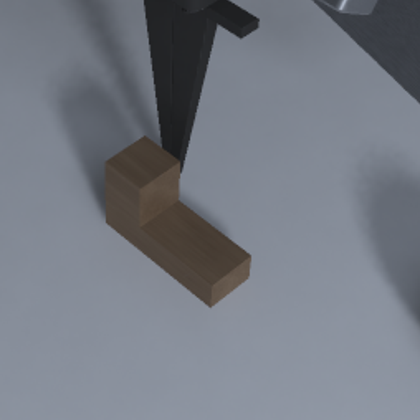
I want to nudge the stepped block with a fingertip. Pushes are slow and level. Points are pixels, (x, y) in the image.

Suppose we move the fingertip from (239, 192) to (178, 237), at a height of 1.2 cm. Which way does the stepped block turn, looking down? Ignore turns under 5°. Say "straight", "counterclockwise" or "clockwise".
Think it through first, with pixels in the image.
In the image, it goes mostly left.
The center of mass is at (164, 218). Projected to the push's height, it's at (164, 224).
The push's line passes below the center of mass.
Pushing left, below the center of mass, turns it clockwise.
Answer: clockwise
